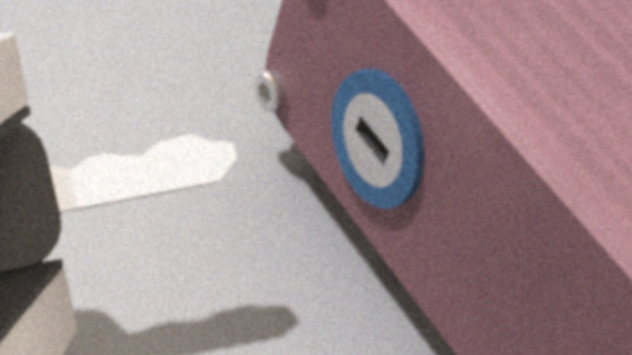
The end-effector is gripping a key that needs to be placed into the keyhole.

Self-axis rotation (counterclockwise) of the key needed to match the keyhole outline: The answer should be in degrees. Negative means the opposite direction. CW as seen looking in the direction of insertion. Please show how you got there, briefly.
Across its tip, its midline runs from [229, 145] to [232, 160]
Matched to the keyhole, that would run from [228, 147] to [234, 158]
So it's rolled about 29° clockwise
So: 29
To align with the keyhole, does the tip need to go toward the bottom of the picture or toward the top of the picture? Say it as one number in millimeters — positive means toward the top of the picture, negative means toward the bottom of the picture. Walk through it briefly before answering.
Tip at [231, 152], keyhole at [372, 140]
Gap along the axis ≈ 19.8 mm
Pushed straight in, it lands at [356, 114]
Its miss has a component of 30.3 px toward the top of the picture
Scale that way ≈ 7.29 px/mm
Offset = 30.3 / 7.29 = 4.2 mm
So: -4.2
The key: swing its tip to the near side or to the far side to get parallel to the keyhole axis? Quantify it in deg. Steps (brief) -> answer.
If it were straight, the key would be seen about 62° from end-on
It's seen about 68° from end-on
Its tail end leans 68 - 62 = 6° to the far side, so its tip points to the near side
So: 6° to the far side
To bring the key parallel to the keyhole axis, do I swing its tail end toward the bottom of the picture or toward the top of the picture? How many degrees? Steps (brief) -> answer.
Tip at [231, 152]
30 mm back along its center line: [18, 193]
If it were straight, that would be at [29, 215]
The difference has a component of 24.7 px toward the top of the picture
At about 7.66 px/mm, that's 24.7 / 7.66 = 3.2 mm
Its tail end leans asin(3.2 / 30) = 6° that way, so its tip points toward the bottom of the picture
So: 6° down
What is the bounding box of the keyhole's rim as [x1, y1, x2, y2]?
[355, 115, 390, 166]
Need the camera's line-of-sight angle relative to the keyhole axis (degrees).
57
